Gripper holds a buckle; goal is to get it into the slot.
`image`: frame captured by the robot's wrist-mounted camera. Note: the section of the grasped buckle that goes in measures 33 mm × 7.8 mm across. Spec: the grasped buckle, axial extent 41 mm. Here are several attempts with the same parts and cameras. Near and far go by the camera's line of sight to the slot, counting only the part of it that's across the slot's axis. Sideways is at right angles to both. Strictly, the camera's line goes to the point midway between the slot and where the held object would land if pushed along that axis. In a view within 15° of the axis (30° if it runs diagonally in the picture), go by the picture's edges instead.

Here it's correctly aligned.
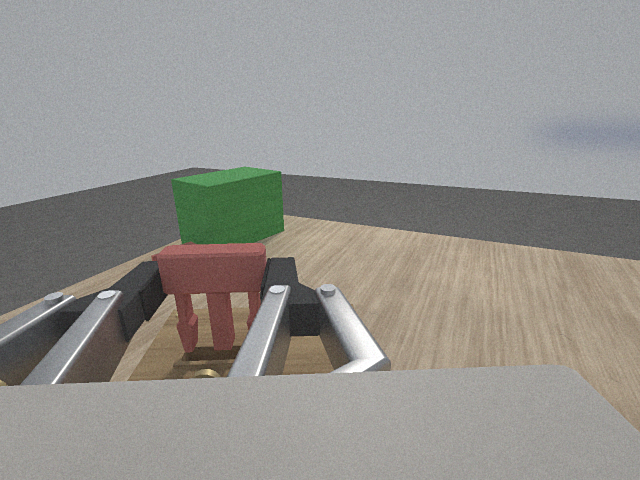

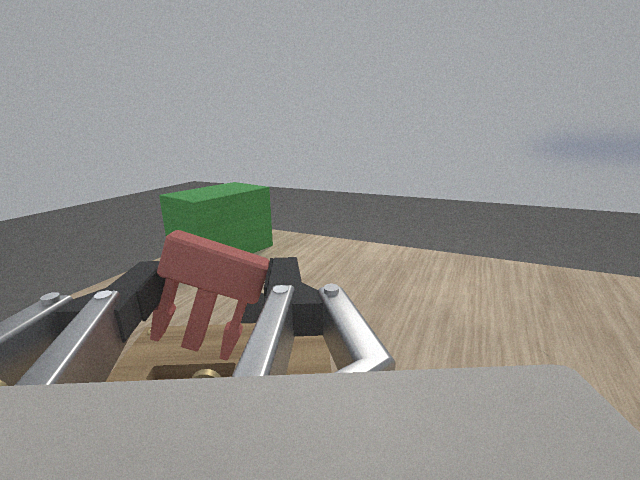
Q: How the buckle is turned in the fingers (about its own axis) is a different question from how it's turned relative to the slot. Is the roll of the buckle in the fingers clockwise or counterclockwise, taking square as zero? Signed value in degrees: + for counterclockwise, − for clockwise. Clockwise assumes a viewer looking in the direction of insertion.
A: 1
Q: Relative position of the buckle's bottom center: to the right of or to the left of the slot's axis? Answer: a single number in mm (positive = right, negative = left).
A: 1.5
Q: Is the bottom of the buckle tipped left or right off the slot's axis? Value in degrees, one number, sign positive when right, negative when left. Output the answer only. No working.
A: -21
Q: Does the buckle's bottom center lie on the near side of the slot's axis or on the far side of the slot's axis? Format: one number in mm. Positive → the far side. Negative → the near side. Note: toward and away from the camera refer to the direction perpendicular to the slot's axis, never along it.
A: -1.7
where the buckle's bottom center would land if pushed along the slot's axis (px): [196, 372]

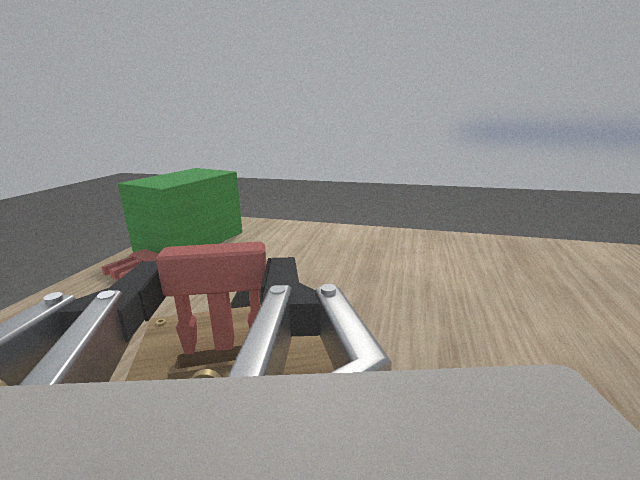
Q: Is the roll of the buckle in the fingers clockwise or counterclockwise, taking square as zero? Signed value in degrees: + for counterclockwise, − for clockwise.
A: 5
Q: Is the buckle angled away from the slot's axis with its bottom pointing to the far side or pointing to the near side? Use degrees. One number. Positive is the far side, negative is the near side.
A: 0
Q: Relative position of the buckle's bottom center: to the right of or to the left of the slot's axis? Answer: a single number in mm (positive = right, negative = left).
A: 1.8
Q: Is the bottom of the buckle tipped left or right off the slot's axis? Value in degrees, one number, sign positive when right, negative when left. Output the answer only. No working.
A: 0
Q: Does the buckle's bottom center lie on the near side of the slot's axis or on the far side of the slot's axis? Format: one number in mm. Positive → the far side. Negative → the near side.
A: 3.3
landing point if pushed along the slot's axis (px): [225, 348]

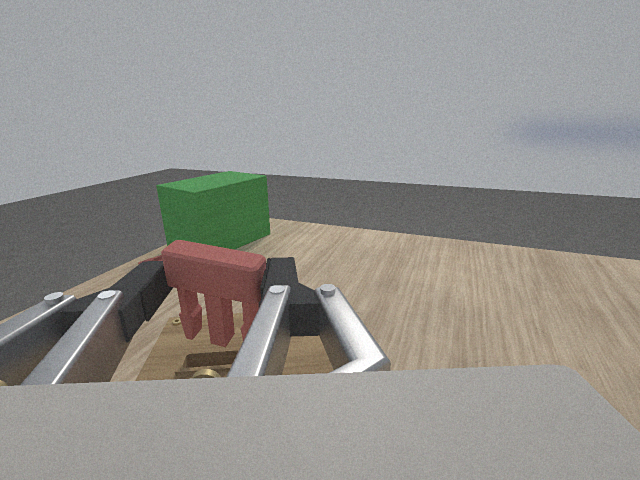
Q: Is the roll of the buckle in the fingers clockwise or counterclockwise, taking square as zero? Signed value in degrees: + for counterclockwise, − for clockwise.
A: -17
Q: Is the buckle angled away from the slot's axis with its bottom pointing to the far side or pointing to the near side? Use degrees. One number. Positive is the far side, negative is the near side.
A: 8
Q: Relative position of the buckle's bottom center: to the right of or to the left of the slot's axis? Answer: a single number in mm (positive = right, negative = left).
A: -0.1
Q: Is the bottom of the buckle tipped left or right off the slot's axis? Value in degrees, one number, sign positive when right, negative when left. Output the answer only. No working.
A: -1
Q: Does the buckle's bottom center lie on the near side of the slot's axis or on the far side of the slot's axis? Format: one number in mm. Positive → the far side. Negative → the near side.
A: 0.1
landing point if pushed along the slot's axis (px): [225, 357]

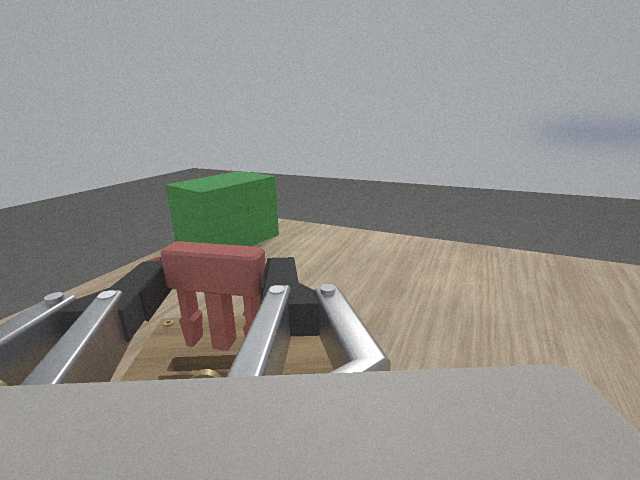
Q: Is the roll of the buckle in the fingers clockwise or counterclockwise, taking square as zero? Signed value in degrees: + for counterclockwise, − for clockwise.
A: -14
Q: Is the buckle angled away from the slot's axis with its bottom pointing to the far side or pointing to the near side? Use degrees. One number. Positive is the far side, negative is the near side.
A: 0
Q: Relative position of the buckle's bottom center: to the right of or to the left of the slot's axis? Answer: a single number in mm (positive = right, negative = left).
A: 6.2
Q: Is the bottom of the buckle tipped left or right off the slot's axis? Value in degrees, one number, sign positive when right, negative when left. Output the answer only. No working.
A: 0
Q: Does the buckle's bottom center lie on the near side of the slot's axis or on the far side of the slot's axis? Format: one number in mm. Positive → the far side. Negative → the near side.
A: -2.5
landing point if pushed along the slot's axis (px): [227, 362]

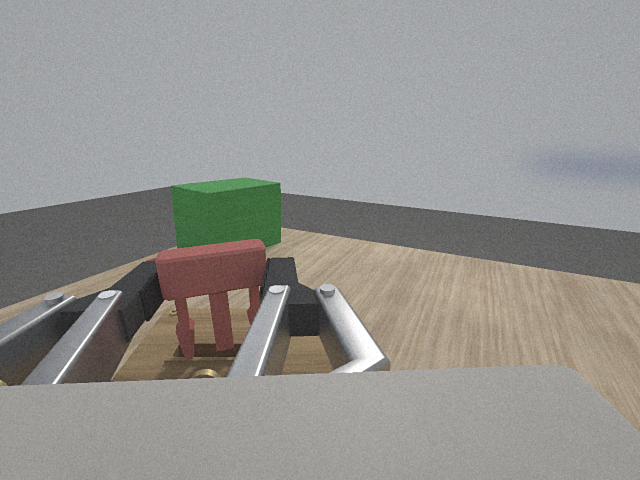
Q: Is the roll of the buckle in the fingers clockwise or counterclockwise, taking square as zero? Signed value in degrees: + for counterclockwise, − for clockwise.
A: 16
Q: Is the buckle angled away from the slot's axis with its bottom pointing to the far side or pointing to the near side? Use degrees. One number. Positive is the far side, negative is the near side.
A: 3
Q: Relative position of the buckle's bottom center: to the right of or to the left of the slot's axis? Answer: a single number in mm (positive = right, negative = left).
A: 2.3
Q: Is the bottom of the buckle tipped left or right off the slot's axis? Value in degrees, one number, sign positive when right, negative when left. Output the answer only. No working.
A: 3
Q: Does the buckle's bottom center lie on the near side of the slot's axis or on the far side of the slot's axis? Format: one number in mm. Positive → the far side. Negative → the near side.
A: 1.5
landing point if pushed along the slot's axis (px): [225, 347]

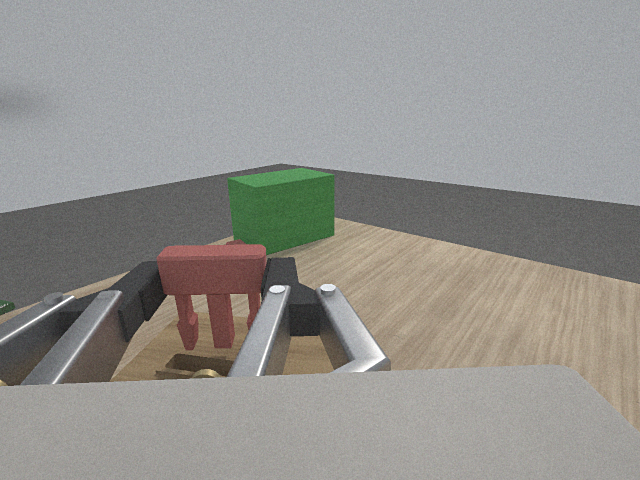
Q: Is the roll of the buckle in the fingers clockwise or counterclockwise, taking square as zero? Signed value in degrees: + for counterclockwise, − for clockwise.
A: 0
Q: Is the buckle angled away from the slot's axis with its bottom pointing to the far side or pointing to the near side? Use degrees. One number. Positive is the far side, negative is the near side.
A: 3
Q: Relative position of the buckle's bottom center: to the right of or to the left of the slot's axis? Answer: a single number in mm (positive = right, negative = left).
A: 7.4
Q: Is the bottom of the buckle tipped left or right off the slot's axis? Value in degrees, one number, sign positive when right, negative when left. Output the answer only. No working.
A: 0
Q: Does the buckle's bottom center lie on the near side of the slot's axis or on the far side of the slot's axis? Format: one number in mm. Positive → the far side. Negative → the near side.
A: 4.1
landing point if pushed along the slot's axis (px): [226, 354]
